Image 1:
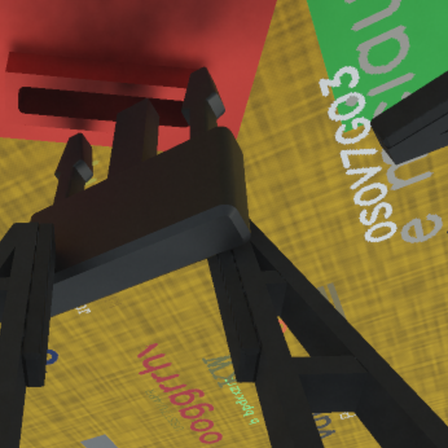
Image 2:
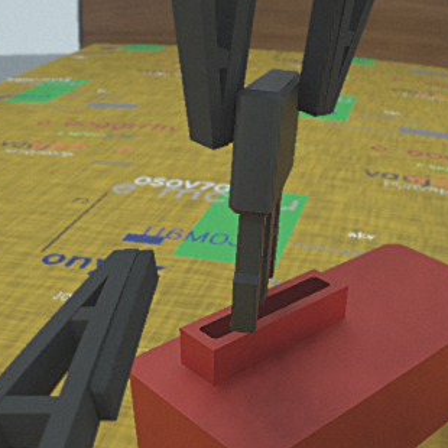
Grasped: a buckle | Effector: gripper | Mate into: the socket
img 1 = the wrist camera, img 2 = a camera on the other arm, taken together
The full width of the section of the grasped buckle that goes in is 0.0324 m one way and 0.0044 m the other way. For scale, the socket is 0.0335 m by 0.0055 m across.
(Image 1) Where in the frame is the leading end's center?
(138, 113)
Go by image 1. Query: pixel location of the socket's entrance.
(106, 107)
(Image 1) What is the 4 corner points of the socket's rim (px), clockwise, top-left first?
(18, 85), (196, 102), (190, 128), (18, 113)
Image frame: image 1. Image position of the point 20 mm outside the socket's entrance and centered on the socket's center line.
(108, 166)
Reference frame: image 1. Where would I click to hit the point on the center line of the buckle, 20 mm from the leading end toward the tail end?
(131, 176)
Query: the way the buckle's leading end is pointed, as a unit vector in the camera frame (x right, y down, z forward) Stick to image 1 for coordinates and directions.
[0.11, -0.73, 0.68]
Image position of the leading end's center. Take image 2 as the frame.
(254, 299)
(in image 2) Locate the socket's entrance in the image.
(268, 305)
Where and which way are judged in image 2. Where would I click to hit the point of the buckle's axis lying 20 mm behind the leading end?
(262, 202)
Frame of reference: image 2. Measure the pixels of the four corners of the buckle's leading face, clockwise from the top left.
(254, 270), (274, 273), (254, 334), (229, 330)
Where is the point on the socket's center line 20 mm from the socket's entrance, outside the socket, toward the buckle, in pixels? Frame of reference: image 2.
(271, 216)
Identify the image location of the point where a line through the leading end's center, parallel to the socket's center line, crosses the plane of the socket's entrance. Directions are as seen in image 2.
(253, 317)
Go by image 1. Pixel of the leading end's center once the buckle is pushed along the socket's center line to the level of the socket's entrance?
(137, 102)
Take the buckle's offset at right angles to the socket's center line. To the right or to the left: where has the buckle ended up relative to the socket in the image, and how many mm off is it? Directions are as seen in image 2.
To the left, 3.0 mm
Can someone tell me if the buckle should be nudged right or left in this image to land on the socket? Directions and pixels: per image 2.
It should be nudged right.
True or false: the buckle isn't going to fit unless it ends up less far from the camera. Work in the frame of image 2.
False
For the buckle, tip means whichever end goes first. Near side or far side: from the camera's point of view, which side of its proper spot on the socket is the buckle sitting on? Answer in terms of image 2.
Near side
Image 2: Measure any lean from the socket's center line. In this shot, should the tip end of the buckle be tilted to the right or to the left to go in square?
It should be tilted to the right.
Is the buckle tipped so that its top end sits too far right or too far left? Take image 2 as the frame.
right
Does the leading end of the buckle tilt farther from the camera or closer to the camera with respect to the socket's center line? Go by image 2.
Closer
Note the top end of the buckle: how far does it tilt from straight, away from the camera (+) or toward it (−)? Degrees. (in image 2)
5°
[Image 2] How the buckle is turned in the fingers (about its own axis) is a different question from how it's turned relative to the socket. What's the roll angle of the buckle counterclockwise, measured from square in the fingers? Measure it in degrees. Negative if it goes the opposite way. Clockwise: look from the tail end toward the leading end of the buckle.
+31
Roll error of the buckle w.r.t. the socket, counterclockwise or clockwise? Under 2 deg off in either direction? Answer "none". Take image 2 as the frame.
Counterclockwise
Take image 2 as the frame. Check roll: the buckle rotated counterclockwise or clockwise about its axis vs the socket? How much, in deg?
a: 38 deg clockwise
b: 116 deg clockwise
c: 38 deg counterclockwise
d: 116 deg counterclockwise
c
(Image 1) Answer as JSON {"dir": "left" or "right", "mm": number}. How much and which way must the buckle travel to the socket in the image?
{"dir": "left", "mm": 5.9}
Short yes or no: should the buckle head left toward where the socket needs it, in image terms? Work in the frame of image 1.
Yes
